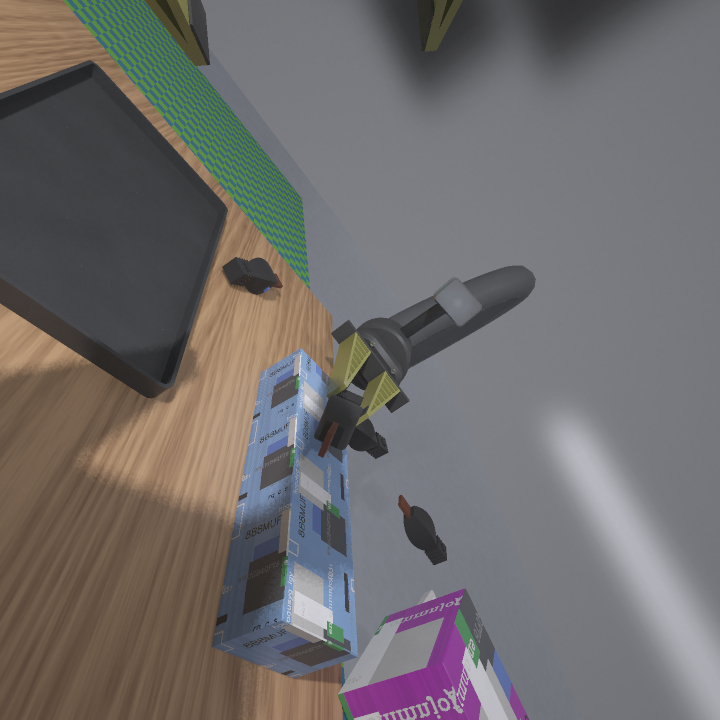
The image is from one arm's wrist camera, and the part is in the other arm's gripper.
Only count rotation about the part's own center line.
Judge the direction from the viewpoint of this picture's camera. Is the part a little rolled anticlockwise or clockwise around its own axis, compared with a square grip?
Anticlockwise
